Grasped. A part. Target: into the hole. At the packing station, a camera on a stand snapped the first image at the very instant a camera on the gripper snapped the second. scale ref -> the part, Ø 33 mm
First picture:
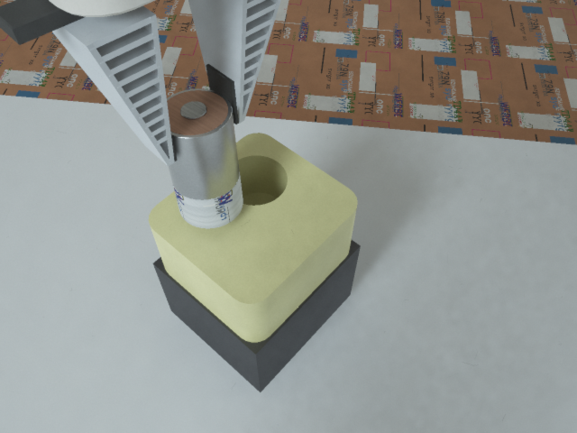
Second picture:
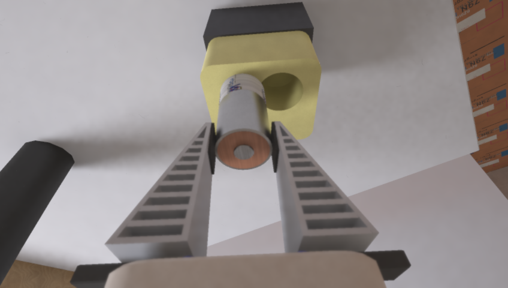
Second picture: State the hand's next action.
Swing the part's rear end 2 deg to the left and 4 deg away from the viewer, pivoting on its leading end. Move the part 28.9 mm to the right and 3.8 mm away from the viewer. Then guide it straight in.
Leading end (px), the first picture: (211, 204)
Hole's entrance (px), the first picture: (255, 179)
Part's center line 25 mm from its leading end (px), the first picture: (204, 170)
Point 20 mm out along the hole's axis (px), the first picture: (253, 154)
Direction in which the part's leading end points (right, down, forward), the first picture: [0.01, 0.64, 0.77]
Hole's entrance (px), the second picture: (280, 92)
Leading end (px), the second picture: (242, 93)
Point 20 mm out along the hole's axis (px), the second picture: (282, 109)
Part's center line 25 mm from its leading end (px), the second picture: (242, 113)
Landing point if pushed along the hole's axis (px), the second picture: (242, 91)
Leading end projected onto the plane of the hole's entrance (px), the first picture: (211, 207)
